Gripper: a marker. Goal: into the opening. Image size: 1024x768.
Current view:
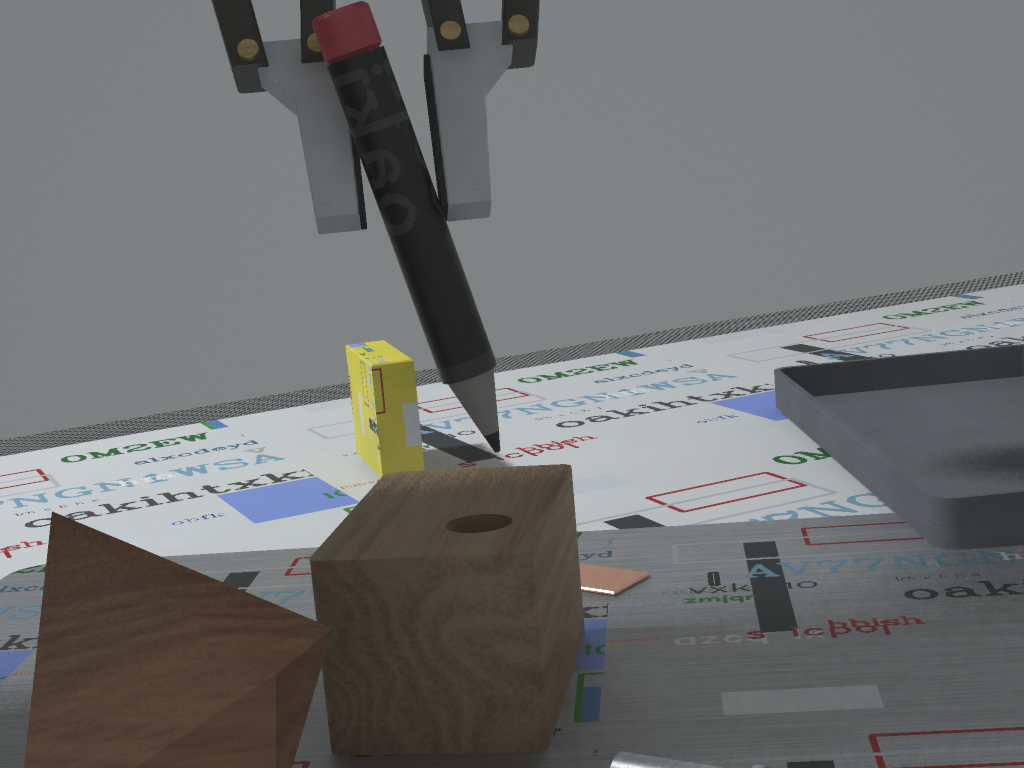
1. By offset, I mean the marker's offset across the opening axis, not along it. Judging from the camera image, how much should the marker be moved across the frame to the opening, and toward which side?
6 mm toward the left
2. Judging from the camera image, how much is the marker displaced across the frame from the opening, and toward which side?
6 mm toward the right
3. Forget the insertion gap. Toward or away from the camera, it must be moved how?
Away from the camera
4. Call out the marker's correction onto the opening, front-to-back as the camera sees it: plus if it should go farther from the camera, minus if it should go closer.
+2 mm
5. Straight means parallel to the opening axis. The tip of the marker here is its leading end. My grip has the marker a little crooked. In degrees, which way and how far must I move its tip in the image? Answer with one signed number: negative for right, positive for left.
14°
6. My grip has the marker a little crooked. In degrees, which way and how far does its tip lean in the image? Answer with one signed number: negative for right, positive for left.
-14°
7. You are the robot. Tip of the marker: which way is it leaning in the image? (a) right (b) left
a
